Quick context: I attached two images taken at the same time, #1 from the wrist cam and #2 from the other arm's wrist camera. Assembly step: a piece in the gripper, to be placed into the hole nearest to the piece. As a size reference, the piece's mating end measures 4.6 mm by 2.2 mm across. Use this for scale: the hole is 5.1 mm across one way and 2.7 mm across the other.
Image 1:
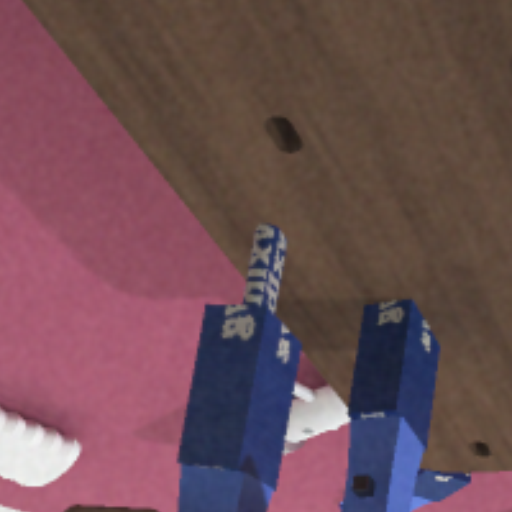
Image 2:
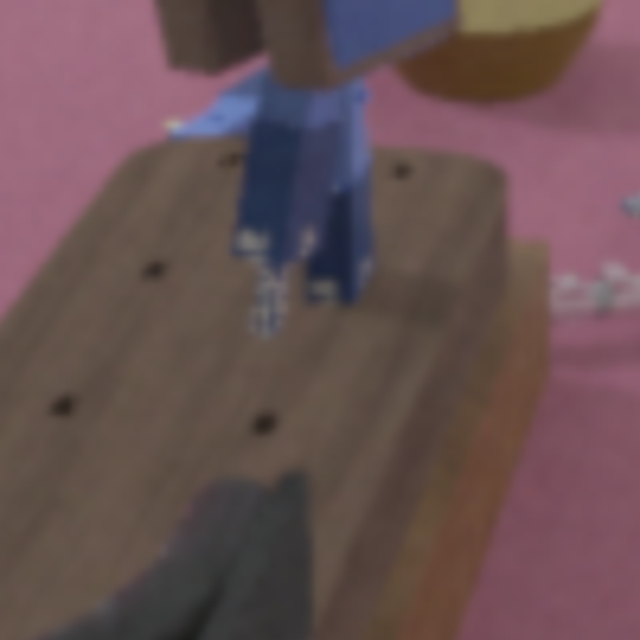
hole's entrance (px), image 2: (265, 423)
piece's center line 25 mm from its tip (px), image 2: (299, 100)
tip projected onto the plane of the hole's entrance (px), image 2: (269, 416)
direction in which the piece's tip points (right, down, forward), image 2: [-0.17, 0.92, 0.34]
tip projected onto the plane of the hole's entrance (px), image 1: (289, 145)
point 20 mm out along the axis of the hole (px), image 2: (257, 251)
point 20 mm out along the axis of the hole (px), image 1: (247, 317)
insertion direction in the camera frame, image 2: [-0.03, 0.85, 0.53]
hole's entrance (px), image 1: (283, 135)

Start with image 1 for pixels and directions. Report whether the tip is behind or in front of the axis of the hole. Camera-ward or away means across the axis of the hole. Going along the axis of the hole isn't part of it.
behind

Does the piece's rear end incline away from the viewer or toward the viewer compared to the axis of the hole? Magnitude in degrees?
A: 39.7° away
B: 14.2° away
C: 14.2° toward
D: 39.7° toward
B

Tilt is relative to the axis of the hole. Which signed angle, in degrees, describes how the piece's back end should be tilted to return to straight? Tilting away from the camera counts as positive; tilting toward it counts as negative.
-14.2°

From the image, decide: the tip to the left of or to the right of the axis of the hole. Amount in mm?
right, 1 mm
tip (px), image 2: (266, 332)
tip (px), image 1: (272, 233)
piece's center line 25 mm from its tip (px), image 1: (224, 496)
